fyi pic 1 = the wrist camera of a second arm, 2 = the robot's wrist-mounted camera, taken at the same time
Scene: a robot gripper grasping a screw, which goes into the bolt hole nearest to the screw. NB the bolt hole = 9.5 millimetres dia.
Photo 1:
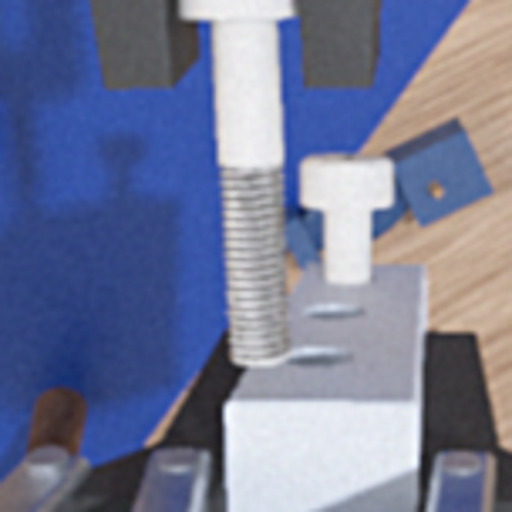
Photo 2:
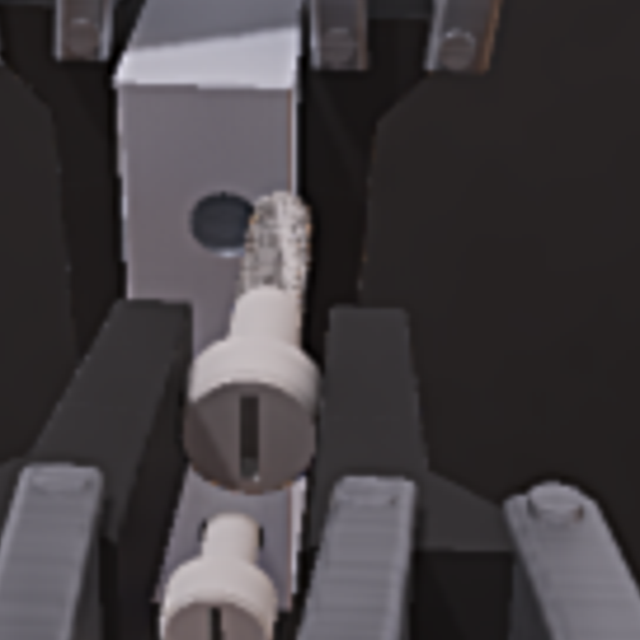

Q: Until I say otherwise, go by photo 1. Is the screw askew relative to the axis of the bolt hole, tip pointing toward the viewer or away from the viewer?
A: Away

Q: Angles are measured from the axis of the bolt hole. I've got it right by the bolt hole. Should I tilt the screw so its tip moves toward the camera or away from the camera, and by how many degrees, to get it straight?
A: Tip toward the camera, 4°

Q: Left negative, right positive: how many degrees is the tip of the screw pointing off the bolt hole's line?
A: 2°

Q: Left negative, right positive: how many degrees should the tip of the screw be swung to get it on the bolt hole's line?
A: -2°

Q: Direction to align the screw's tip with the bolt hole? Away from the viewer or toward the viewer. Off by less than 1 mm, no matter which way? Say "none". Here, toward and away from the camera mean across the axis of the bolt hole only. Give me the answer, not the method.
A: none

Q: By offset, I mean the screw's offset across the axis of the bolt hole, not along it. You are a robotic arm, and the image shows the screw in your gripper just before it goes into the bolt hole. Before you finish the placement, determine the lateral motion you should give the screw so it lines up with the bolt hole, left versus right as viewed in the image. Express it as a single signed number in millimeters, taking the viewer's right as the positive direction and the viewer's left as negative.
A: +7 mm

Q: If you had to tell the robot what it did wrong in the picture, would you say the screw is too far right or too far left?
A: I'd say it's too far left.
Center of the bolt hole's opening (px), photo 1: (317, 357)
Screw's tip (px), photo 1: (261, 356)
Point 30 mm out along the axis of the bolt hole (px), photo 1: (315, 126)
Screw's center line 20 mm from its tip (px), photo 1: (253, 205)
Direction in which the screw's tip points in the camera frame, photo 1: [0.01, 0.96, 0.27]
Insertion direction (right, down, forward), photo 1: [-0.01, 0.98, 0.21]
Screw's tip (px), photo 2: (281, 220)
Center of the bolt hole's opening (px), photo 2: (225, 224)
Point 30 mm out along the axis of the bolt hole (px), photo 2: (196, 355)
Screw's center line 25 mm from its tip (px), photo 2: (267, 314)
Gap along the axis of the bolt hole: 0 mm
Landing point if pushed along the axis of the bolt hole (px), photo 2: (281, 218)
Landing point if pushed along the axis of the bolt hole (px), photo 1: (261, 358)

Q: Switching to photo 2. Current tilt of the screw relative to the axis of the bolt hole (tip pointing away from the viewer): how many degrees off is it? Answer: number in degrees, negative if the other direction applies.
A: +4
